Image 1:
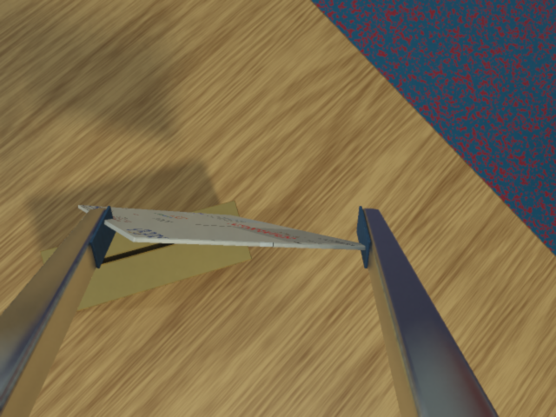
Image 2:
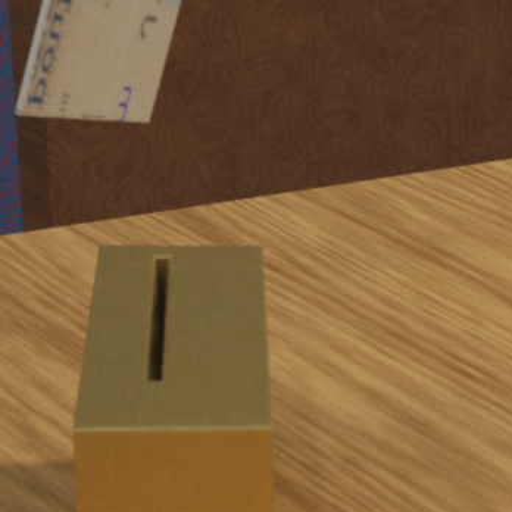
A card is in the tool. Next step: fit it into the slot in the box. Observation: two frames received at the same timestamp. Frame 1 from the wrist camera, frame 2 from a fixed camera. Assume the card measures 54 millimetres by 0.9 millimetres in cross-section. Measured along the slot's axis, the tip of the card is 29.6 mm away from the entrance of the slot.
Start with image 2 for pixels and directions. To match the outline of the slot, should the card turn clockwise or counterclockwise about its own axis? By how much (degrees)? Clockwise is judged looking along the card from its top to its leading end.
counterclockwise, 18.2°

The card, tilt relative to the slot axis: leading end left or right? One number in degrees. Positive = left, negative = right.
16.6

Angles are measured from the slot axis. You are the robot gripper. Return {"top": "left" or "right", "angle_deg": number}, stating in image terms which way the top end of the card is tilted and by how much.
{"top": "right", "angle_deg": 16.6}

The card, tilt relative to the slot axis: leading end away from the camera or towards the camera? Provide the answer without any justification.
towards
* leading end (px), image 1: [160, 211]
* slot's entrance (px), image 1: [164, 244]
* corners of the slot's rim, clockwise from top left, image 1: [94, 260], [227, 224], [228, 228], [95, 265]
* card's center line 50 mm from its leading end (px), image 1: [208, 226]
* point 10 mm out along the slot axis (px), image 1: [164, 241]
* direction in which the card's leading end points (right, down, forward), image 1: [-0.47, -0.07, 0.88]
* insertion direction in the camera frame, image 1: [-0.23, 0.15, 0.96]
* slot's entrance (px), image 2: [158, 313]
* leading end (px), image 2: [87, 118]
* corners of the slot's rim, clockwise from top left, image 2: [155, 256], [168, 256], [161, 378], [146, 378]
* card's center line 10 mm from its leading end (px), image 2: [104, 51]
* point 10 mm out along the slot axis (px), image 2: [156, 249]
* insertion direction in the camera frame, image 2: [-0.07, 0.90, 0.43]
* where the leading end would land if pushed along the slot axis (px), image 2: [96, 311]
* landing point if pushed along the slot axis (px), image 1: [160, 222]

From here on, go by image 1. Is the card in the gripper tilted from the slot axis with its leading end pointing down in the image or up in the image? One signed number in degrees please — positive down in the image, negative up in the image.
-12.1

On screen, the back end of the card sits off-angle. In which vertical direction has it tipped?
Down
